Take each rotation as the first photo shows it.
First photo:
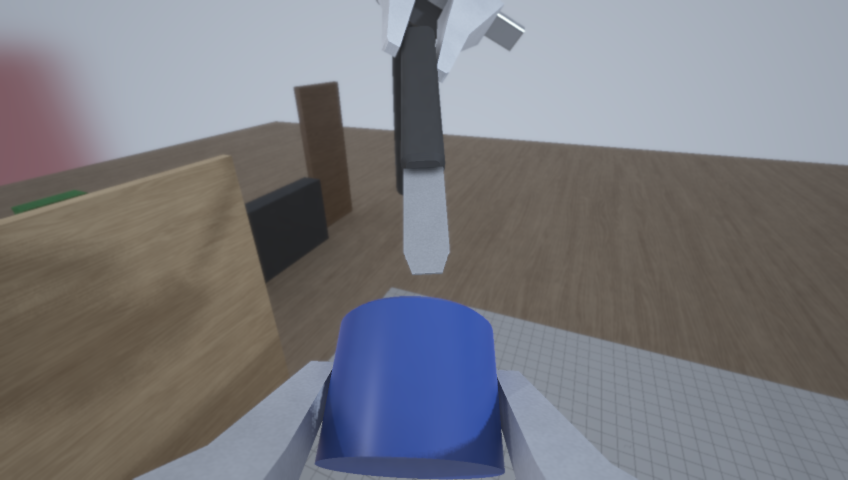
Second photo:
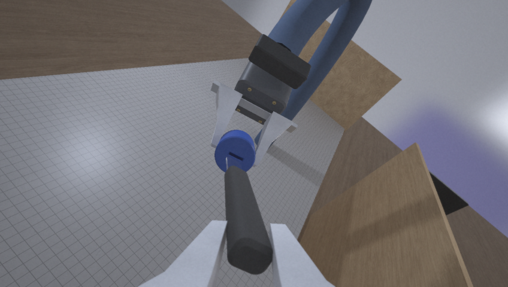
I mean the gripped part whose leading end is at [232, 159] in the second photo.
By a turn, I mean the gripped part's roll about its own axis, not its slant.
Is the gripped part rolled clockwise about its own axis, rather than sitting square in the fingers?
No
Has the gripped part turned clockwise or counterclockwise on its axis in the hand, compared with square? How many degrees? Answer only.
29 degrees counterclockwise
